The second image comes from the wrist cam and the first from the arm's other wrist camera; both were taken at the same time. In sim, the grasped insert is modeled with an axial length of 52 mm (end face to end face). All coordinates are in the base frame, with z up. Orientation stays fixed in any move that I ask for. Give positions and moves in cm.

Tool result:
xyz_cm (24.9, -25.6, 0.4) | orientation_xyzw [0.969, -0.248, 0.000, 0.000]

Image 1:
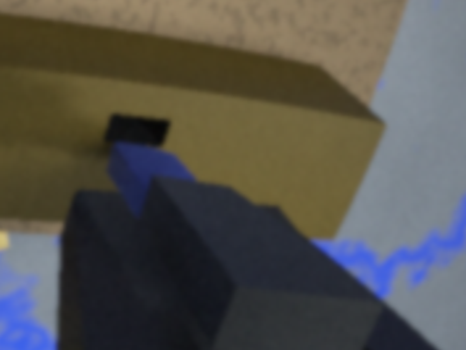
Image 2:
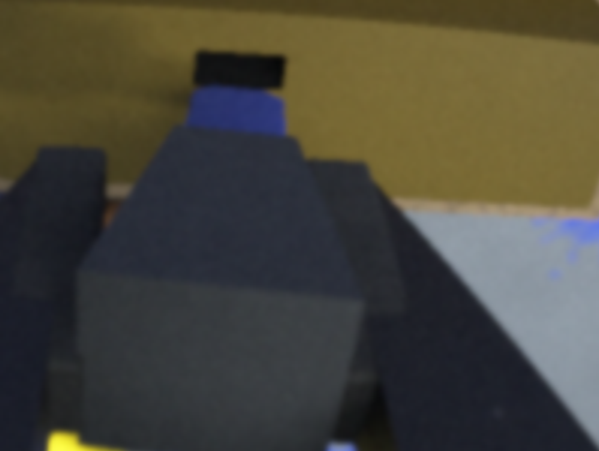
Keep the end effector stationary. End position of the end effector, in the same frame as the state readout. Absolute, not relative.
(24.9, -25.6, 0.4)

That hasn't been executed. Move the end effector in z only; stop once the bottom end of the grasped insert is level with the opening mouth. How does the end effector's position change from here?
(0.0, 0.0, -0.1)
